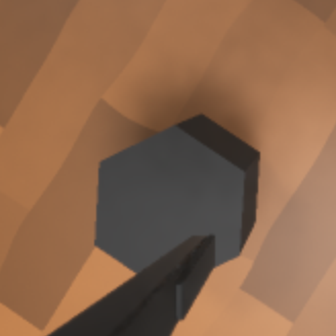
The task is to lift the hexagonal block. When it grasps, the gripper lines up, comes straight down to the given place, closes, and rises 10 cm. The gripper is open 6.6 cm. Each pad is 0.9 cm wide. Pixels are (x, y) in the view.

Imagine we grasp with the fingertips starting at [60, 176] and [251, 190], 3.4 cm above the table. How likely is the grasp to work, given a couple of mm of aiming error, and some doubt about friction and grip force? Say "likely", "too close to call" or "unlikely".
too close to call
